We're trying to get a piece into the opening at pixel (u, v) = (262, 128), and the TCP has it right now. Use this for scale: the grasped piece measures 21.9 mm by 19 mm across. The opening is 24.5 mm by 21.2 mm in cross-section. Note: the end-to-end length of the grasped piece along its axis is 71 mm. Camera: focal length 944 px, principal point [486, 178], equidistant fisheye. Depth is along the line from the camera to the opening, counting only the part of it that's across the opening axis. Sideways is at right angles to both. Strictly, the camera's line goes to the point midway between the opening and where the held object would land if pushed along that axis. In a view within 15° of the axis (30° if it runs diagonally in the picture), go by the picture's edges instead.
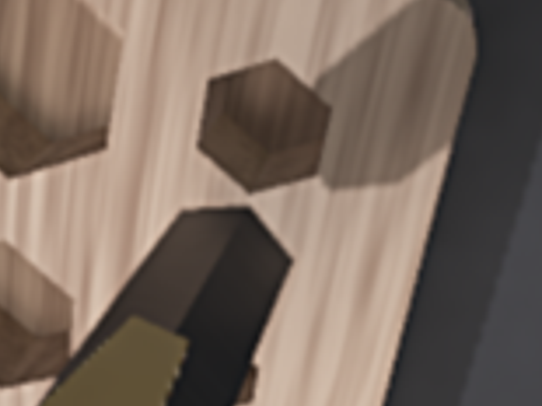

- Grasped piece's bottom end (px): [225, 264]
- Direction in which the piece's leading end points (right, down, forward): [-0.01, -0.34, 0.94]
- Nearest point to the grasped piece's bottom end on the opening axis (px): [240, 166]
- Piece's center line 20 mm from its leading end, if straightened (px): [196, 328]
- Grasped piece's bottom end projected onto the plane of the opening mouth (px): [248, 216]
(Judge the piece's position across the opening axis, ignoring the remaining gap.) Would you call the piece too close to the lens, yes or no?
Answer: No
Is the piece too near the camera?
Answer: No
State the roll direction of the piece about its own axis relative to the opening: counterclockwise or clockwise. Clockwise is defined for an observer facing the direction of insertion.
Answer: Clockwise
